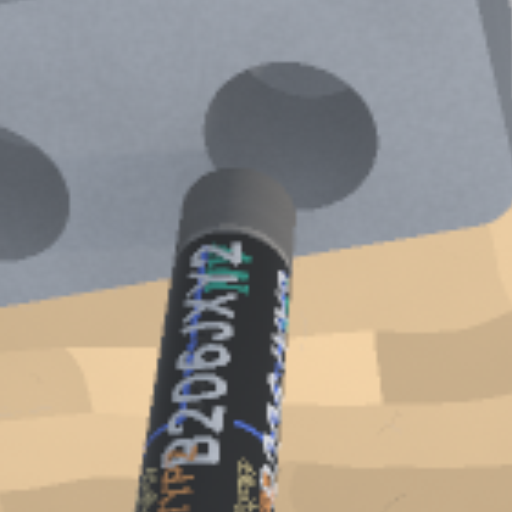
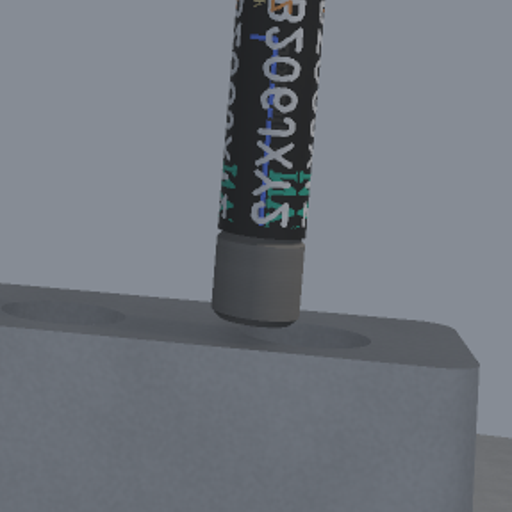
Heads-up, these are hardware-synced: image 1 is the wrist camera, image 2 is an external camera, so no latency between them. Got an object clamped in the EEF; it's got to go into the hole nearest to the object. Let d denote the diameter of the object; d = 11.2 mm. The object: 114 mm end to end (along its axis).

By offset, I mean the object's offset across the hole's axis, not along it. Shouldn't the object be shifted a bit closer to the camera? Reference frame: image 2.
No
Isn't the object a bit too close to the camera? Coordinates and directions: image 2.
Yes
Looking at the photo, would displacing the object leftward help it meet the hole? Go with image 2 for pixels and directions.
No
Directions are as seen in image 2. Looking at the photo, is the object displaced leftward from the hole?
Yes
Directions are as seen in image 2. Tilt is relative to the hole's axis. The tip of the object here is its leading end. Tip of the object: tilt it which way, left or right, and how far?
2° to the right
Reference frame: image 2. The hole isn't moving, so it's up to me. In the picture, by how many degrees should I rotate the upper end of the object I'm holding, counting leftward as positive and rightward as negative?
2°
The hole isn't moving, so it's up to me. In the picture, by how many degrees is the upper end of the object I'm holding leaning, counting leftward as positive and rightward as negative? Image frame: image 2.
-2°
